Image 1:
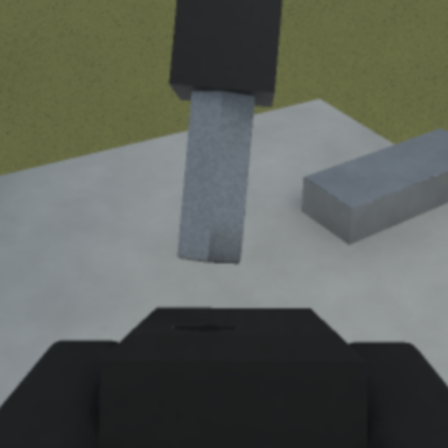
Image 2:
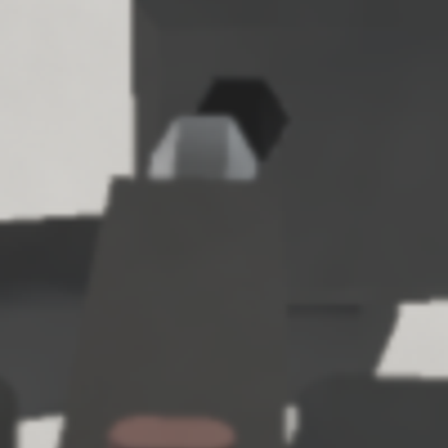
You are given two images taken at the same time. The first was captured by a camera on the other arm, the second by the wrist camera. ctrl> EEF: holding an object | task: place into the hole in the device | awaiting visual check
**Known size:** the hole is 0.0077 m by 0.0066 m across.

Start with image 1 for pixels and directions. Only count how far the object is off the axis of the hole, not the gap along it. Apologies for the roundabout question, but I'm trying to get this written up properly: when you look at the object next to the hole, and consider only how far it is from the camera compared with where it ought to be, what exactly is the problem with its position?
It's too close to the camera

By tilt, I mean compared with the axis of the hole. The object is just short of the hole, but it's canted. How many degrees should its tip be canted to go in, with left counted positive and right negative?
-4.6°

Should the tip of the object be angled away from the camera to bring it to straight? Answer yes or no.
no

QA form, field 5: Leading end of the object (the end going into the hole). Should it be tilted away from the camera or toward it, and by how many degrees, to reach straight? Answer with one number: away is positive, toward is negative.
-3.0°

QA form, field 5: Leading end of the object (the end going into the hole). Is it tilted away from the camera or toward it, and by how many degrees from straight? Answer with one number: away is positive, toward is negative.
3.0°
